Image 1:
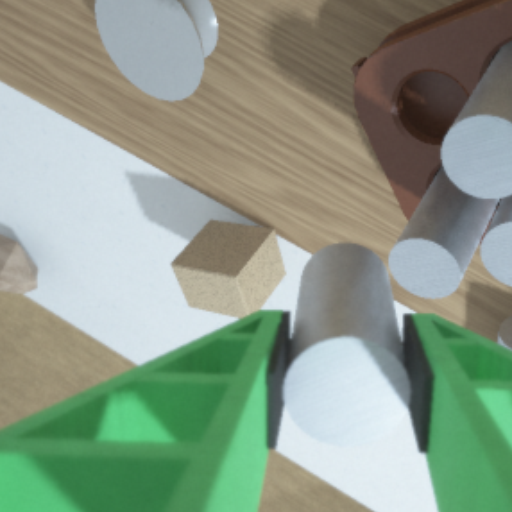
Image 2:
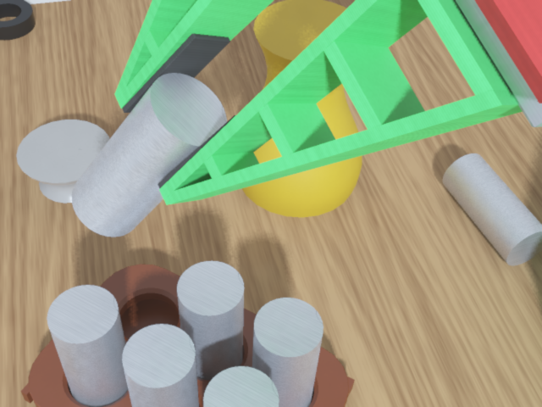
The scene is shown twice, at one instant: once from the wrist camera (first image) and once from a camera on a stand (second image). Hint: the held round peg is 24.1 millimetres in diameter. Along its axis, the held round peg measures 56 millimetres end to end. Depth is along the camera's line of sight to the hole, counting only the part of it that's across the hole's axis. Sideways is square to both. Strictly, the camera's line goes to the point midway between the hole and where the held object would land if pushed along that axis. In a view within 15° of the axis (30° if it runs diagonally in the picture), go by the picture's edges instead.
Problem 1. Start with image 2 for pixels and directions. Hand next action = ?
Swing the held round peg's rear end 29° to the left and 17° further from the camera, pivoting on its tip. Move the held round peg 7.9 mm to the right and 5.8 mm further from the camera. Then push it straight in.
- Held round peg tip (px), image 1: x=344, y=285
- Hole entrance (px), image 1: x=431, y=112
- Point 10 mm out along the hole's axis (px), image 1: x=421, y=127
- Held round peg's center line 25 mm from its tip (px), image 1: x=345, y=324
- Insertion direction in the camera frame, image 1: [0.42, -0.70, 0.58]
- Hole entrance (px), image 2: x=148, y=315
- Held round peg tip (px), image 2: x=106, y=204
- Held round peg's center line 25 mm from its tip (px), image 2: x=139, y=166
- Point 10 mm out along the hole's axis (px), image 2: x=146, y=302
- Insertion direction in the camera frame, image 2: [-0.04, 0.67, 0.74]
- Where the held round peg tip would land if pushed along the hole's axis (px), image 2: x=131, y=331
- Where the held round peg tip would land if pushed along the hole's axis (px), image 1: x=437, y=139
